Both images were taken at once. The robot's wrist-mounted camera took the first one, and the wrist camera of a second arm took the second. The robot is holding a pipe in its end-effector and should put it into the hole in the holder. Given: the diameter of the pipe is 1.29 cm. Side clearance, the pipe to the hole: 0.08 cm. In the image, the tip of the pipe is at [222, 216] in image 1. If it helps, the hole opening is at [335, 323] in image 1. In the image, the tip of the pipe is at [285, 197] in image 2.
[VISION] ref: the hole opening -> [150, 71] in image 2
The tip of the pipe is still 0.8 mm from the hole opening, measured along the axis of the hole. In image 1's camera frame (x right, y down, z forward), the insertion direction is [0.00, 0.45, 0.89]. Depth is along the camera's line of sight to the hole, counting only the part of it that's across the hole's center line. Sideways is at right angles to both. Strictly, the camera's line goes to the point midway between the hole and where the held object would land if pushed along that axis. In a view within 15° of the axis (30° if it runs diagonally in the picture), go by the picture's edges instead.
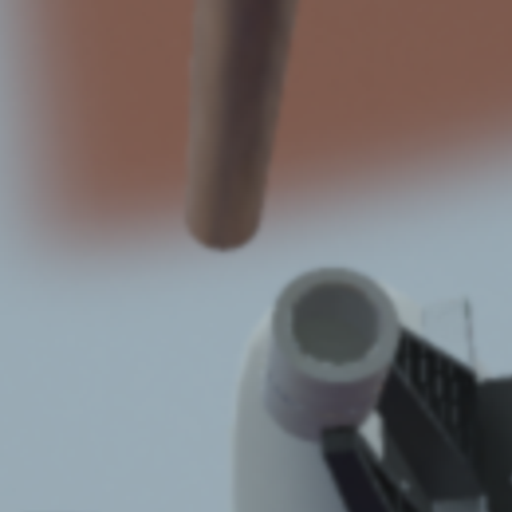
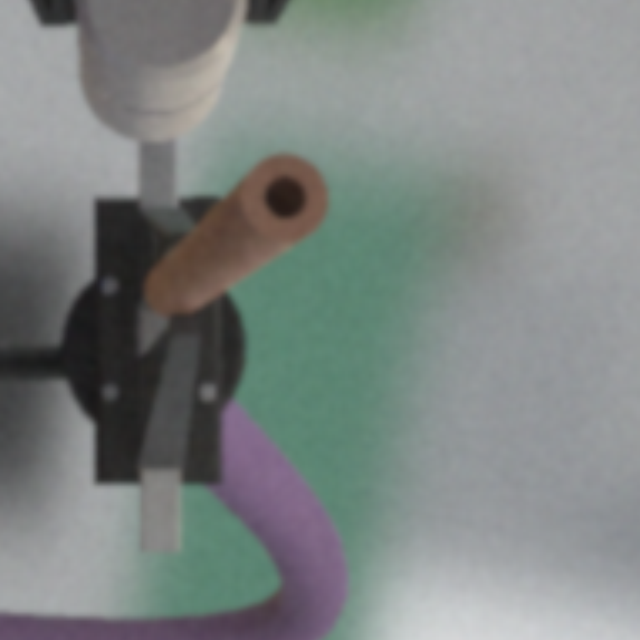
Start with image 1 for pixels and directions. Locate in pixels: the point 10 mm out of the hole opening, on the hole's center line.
[343, 294]
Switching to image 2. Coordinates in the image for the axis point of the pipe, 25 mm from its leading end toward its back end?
[244, 231]
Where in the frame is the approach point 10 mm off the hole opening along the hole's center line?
[147, 93]
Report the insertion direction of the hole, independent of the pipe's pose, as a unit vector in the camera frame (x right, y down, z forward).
[-0.01, -0.07, -1.00]
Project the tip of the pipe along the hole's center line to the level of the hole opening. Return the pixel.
[286, 196]
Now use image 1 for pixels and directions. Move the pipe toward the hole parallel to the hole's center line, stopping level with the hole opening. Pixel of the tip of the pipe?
[222, 218]
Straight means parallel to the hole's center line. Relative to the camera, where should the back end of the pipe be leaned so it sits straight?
Away from the camera
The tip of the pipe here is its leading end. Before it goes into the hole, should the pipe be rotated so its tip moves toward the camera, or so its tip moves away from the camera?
It should be rotated so its tip moves toward the camera.
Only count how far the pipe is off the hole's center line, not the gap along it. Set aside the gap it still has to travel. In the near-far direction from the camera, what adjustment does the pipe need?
Move it nearer the camera.
